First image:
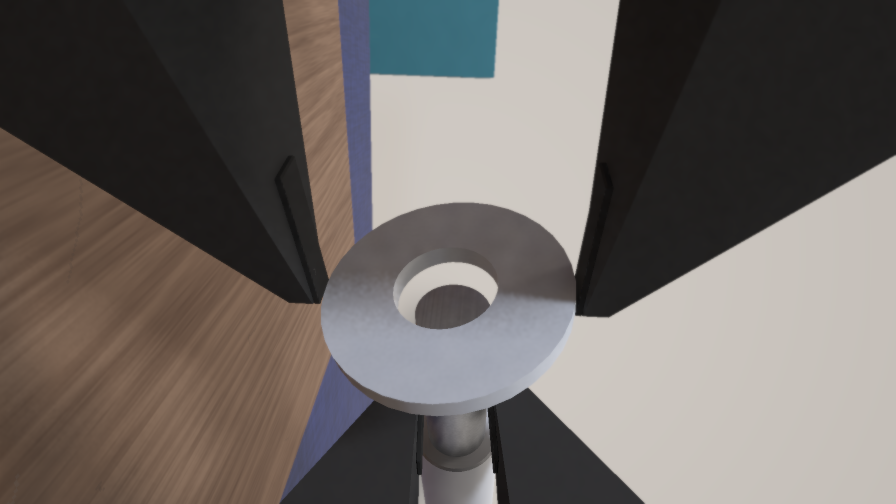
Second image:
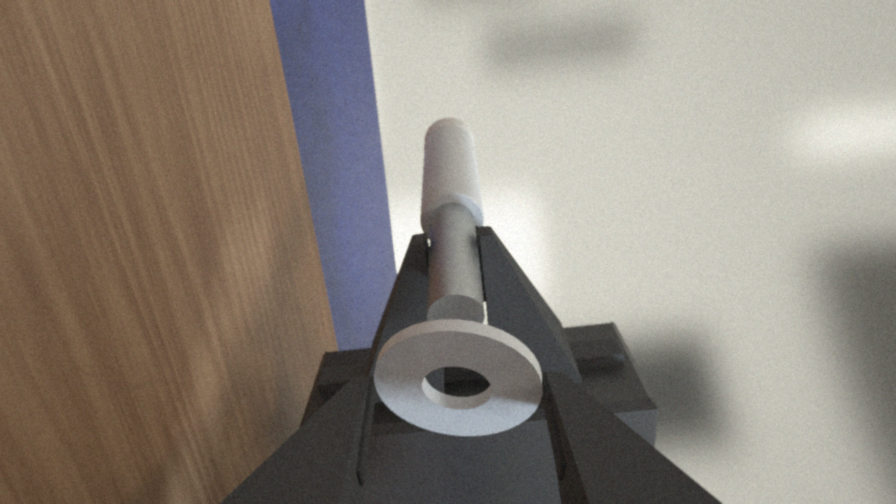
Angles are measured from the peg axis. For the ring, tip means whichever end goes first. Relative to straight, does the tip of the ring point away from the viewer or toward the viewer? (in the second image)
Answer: toward
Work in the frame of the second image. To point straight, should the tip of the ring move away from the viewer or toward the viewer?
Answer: away
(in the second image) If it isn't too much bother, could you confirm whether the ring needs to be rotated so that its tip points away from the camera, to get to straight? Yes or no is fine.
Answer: Yes
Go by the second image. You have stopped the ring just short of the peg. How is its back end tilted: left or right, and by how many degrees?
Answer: Left, 7°
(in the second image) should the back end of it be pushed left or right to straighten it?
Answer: right
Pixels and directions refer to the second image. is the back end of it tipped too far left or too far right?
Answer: left
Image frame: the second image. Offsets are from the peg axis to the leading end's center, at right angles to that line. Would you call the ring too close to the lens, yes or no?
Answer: No
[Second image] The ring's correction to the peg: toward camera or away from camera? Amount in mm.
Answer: Toward camera, 8.8 mm.
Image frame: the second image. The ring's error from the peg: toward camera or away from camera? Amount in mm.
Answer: Away from camera, 8.8 mm.
